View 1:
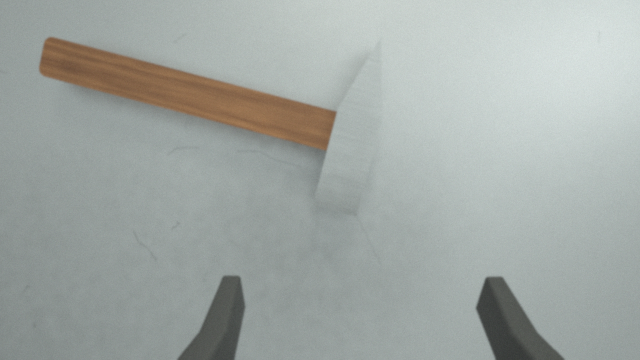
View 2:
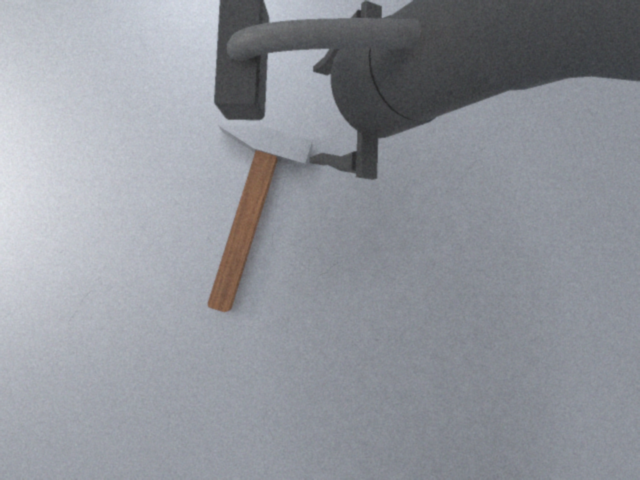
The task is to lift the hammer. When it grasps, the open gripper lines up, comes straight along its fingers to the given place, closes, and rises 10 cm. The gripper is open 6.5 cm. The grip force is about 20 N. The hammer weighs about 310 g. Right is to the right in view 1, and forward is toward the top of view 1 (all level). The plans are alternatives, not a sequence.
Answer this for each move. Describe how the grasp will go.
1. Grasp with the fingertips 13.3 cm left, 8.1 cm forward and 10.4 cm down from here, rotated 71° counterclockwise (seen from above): It swings in the fingers, since they grip too far from its center of mass.
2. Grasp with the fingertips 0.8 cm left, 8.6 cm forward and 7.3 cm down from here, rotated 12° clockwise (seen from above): The fingers miss it, and close on air.
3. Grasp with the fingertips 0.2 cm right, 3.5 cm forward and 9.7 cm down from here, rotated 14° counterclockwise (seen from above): It's held firmly, and lifts cleanly.
